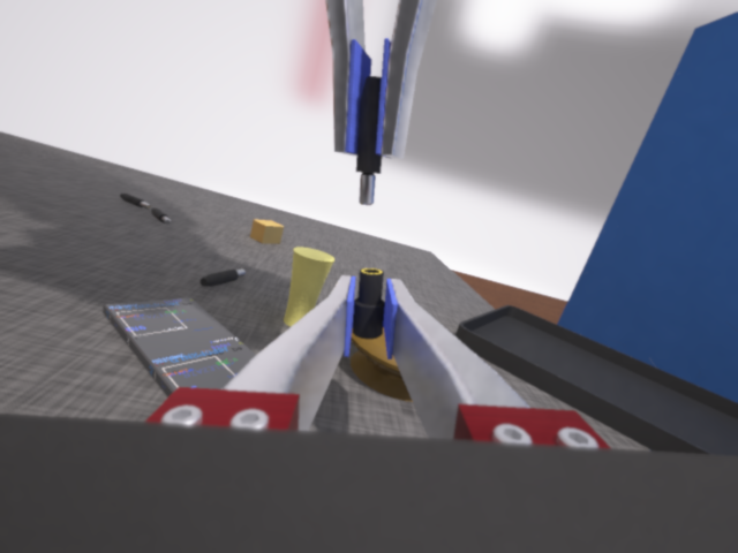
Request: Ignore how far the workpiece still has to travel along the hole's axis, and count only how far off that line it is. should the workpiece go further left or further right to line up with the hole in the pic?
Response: further right
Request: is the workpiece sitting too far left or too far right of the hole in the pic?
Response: too far left
